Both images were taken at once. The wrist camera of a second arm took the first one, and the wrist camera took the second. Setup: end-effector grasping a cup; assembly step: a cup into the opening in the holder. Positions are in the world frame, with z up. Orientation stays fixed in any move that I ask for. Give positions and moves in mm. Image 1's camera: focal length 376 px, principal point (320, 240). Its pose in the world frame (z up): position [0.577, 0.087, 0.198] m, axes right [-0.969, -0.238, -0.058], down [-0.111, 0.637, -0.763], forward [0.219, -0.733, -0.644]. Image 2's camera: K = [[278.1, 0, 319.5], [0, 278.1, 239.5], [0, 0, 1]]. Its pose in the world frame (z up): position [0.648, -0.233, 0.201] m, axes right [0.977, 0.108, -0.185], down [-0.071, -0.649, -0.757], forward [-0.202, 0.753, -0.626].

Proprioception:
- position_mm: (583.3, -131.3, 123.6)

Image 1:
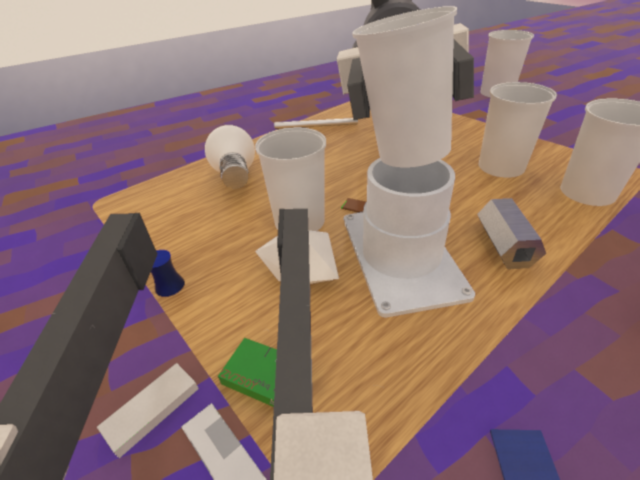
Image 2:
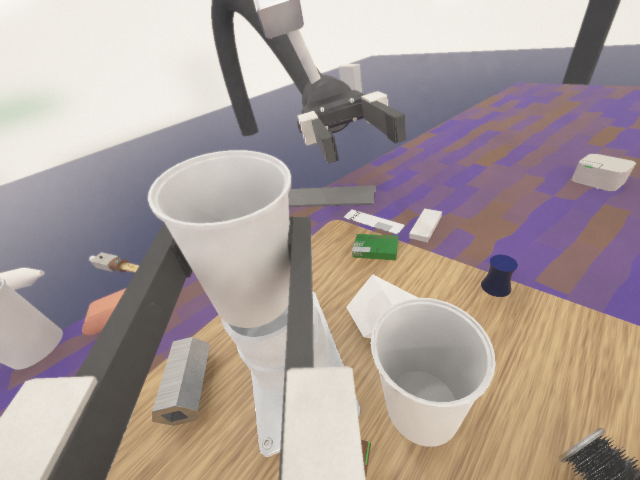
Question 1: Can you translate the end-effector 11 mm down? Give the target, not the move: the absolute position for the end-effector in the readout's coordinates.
(583.3, -131.3, 112.6)
